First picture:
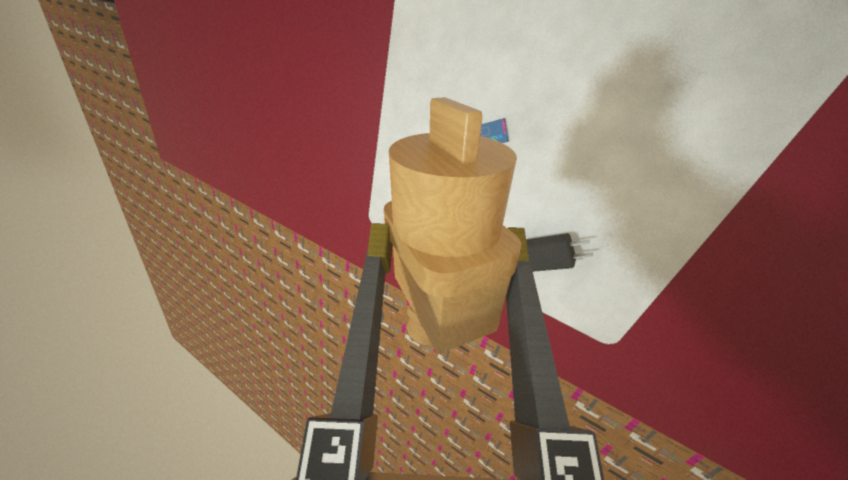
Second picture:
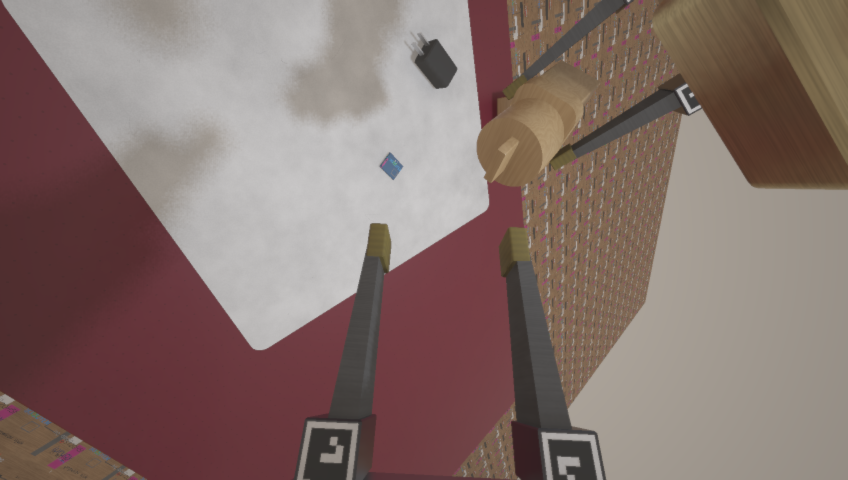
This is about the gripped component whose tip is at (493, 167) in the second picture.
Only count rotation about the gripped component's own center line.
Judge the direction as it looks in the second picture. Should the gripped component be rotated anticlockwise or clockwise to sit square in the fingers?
clockwise

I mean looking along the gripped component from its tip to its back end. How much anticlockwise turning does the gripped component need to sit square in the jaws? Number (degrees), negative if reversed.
-26

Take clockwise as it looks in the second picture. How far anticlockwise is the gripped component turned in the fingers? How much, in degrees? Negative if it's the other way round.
26
